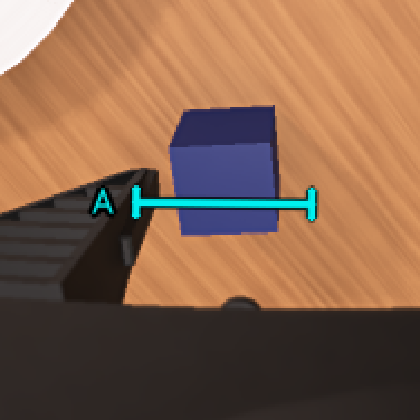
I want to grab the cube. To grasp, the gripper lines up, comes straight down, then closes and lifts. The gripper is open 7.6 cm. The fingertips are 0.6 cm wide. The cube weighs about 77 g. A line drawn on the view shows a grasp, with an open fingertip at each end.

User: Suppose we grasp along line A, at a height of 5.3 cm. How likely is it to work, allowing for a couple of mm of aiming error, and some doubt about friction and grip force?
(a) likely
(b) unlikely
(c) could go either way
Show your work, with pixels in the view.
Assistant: Open fingertips: [135, 202] and [311, 204]
Way in: clear.
Between the pads: nothing. They close 0.9 cm short of it.
Answer: b
